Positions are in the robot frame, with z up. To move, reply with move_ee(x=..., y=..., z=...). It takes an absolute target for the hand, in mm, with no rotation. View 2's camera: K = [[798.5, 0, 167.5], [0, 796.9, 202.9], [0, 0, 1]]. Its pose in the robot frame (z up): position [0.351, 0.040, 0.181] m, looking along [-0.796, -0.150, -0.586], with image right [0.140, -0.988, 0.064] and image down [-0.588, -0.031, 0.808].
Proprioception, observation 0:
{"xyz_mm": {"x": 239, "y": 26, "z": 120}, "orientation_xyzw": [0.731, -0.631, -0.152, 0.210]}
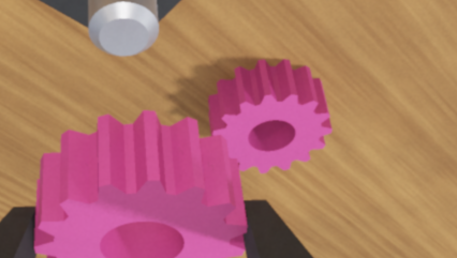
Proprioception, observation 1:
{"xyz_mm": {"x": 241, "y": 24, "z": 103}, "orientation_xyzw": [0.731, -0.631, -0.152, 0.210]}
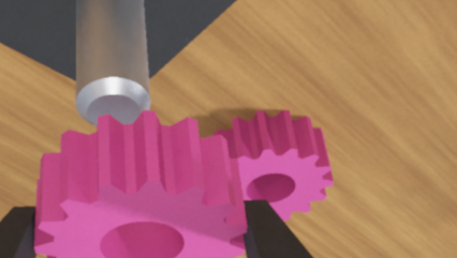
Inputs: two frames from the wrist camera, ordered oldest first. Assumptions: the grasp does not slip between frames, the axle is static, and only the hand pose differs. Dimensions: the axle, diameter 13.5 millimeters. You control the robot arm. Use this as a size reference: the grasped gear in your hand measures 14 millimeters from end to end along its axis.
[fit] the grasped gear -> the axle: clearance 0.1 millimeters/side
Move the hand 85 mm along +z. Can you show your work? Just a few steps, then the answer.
Now at {"x": 241, "y": 24, "z": 103}
Move by {"x": 0, "y": 0, "z": 85}
x: 241 + 0 = 241
y: 24 + 0 = 24
z: 103 + 85 = 188
Answer: move_ee(x=241, y=24, z=188)
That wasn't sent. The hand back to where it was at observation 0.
move_ee(x=239, y=26, z=120)
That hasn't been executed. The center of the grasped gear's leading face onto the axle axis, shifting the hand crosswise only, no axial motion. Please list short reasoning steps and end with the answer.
Now at {"x": 241, "y": 24, "z": 103}
Move by {"x": 2, "y": 4, "z": 0}
x: 241 + 2 = 243
y: 24 + 4 = 28
z: 103 + 0 = 103
Answer: move_ee(x=243, y=28, z=103)
